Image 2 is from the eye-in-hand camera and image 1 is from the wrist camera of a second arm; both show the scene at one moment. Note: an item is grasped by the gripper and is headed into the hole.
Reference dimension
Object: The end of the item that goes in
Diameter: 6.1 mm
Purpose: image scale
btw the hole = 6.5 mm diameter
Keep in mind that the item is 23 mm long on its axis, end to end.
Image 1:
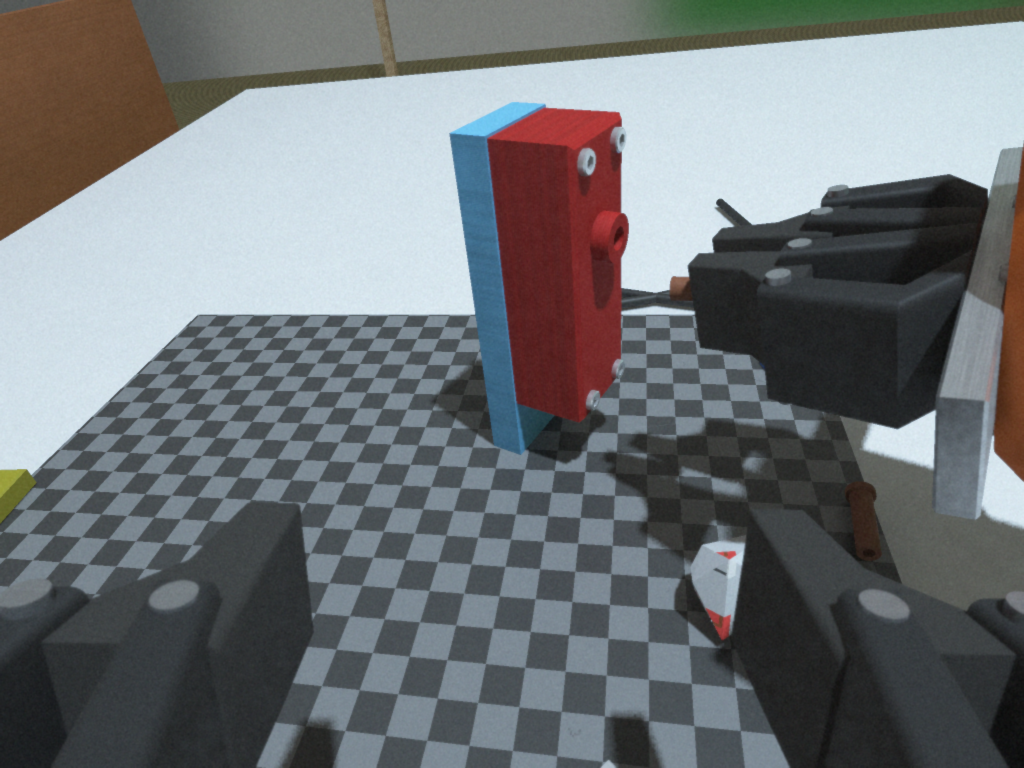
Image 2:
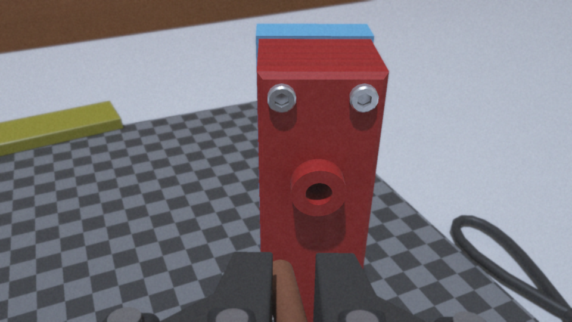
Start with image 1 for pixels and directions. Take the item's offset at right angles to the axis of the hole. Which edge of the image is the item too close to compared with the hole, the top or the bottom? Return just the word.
bottom

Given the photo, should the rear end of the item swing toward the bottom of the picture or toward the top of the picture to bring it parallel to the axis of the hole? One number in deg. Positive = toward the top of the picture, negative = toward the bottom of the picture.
-10

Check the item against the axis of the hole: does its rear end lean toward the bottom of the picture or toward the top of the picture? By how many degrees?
10° up

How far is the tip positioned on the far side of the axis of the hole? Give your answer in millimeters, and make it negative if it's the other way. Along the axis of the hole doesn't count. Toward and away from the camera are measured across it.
-5.7
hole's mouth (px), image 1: [618, 238]
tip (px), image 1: [672, 288]
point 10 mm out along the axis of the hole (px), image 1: [654, 244]
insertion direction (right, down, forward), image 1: [-0.85, -0.24, 0.47]
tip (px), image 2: [279, 271]
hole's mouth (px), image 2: [318, 194]
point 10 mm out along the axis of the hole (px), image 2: [322, 220]
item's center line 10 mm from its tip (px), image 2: [286, 303]
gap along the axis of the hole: 19.1 mm
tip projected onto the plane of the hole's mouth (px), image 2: [277, 215]
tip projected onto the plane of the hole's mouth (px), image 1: [603, 275]
